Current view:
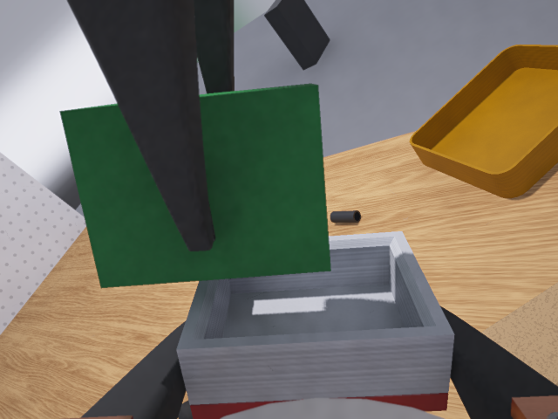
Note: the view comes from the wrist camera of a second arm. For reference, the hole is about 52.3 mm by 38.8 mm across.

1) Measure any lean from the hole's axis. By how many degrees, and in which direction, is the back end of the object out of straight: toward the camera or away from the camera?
8°, away from the camera
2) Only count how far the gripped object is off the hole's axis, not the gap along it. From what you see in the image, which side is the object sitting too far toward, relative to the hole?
The left
